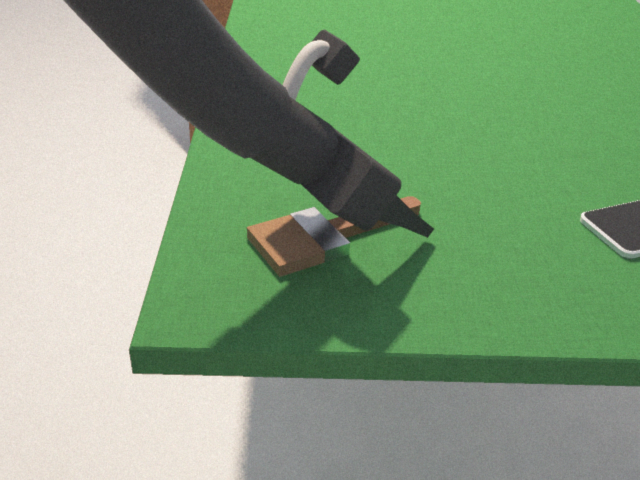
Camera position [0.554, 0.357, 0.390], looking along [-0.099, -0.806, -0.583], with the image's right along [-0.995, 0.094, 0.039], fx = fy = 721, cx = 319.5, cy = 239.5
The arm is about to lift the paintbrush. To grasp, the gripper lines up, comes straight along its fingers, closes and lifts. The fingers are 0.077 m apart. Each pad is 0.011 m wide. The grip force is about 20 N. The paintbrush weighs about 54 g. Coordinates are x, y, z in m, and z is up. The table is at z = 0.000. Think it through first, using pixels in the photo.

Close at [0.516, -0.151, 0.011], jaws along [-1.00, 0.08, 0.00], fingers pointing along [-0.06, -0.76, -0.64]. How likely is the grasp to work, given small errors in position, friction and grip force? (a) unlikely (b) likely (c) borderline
Open fingertips: [248, 250] and [336, 252]
Their height above the table: 0.011 m
Way in: clear.
The fingers overlap it by 0.008 m from their tips.
They meet a corner or a slope.
That's too steep for friction to hold.
Answer: a
